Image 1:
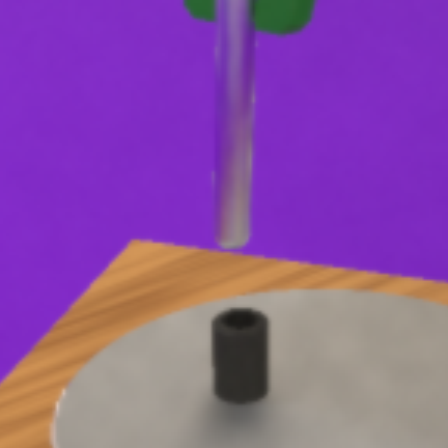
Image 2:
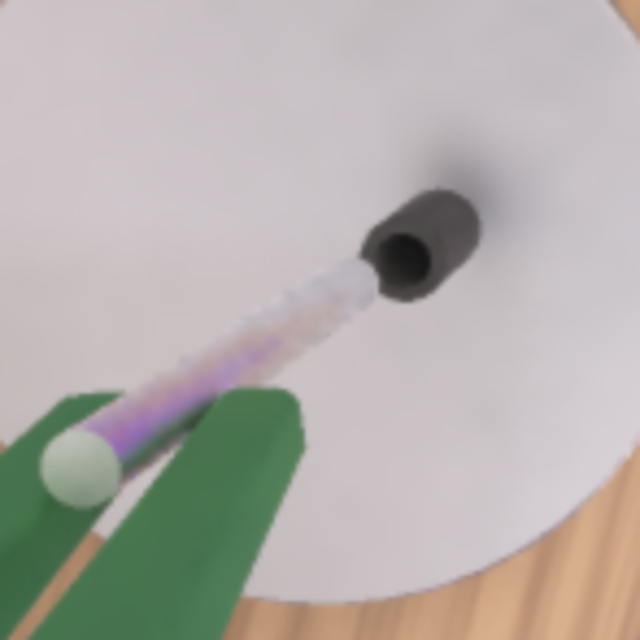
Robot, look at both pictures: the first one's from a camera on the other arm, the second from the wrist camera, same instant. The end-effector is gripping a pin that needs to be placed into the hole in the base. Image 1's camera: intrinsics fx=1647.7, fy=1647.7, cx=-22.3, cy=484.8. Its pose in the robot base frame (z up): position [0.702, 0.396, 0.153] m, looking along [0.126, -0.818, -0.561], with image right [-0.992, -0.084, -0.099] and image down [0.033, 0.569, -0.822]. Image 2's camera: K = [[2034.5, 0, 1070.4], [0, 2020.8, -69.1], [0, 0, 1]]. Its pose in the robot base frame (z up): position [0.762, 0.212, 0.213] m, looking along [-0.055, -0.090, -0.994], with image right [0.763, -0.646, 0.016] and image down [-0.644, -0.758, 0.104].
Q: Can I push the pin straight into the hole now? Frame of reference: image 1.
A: Not yet. Tilt the pin's rear end 2° further from the camera, pivoting on its tip. Move the pin 1.0 mm to the right and 1.1 mm further from the camera. Then push it straight in.
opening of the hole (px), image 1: [240, 319]
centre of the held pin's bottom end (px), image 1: [231, 247]
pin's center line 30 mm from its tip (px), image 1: [236, 7]
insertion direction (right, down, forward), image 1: [0.10, 0.82, 0.56]
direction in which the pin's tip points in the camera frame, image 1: [0.07, 0.80, 0.60]
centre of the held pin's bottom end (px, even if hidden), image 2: [358, 279]
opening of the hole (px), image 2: [402, 260]
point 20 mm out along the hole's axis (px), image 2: [315, 334]
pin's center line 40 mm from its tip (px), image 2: [88, 463]
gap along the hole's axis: 10.7 mm
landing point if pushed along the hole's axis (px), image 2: [402, 243]
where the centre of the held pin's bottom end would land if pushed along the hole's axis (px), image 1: [232, 324]
